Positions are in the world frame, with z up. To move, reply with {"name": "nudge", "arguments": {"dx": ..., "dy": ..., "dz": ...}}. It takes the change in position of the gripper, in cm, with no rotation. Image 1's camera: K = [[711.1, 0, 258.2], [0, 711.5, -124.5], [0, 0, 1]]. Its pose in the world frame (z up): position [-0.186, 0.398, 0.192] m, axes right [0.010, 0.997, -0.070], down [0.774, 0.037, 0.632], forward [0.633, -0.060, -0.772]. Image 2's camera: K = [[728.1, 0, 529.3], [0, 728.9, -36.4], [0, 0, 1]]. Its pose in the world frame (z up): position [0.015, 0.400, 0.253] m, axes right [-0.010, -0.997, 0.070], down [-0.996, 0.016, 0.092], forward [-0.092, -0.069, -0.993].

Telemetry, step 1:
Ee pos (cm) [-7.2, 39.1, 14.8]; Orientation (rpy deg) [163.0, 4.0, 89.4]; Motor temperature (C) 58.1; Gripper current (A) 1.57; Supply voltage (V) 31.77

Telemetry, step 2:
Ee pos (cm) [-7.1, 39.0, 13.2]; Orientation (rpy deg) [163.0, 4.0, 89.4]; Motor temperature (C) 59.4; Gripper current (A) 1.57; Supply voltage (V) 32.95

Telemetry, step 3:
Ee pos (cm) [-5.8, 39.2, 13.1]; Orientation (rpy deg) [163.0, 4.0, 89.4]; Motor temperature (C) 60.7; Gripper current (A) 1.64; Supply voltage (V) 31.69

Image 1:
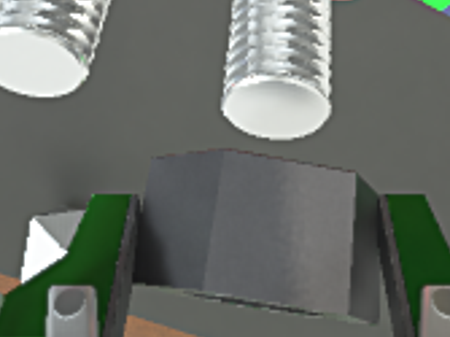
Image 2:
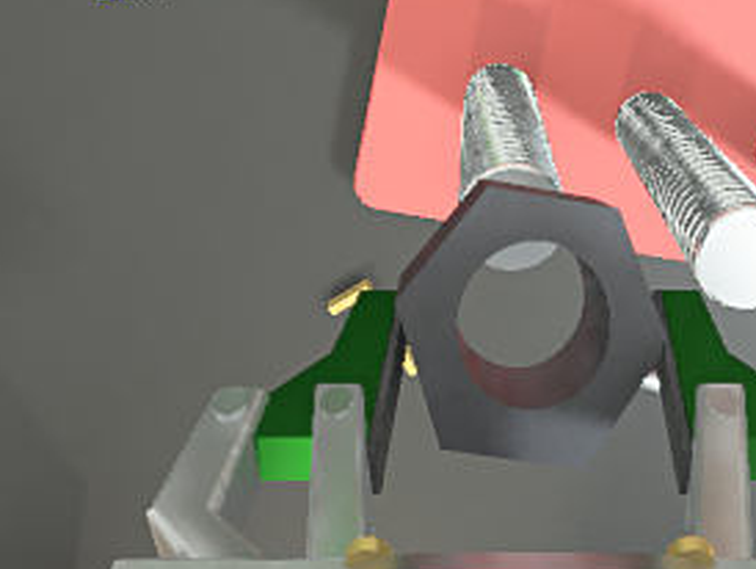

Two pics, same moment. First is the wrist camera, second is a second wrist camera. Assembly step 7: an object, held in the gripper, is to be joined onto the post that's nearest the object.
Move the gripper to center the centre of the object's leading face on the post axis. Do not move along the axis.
{"name": "nudge", "arguments": {"dx": 0.6, "dy": 0.0, "dz": 0.0}}

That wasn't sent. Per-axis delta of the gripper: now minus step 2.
[1.3, 0.2, -0.1]

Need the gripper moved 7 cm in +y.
{"name": "nudge", "arguments": {"dx": 0.0, "dy": 7.0, "dz": 0.0}}

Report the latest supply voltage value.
31.69 V
